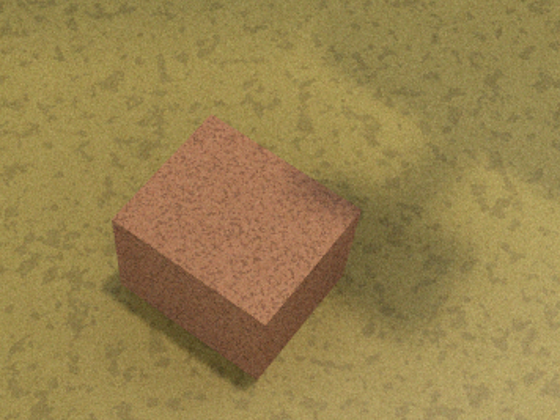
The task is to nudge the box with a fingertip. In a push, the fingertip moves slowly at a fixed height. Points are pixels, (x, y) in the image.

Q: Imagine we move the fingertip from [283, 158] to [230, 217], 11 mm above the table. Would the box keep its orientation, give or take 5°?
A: No.
